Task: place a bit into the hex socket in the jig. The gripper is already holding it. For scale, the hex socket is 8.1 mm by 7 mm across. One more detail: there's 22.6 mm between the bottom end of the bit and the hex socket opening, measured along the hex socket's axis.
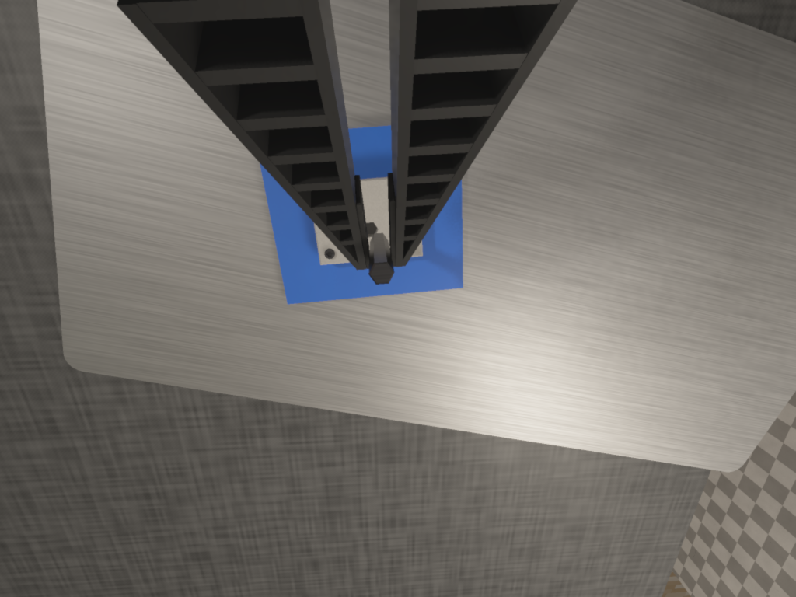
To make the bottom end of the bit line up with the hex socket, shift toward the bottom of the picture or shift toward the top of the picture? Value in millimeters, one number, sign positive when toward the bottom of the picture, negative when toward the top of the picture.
-0.9

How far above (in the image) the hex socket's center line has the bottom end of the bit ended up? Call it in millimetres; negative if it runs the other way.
-0.9

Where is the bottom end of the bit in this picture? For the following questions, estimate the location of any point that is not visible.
x=379, y=240

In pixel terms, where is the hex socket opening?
x=370, y=229

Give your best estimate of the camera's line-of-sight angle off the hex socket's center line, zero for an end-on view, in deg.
9.3

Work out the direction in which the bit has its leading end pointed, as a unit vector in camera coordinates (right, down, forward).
[-0.06, -0.34, 0.94]

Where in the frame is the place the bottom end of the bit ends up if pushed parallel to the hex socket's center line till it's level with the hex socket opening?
x=378, y=231
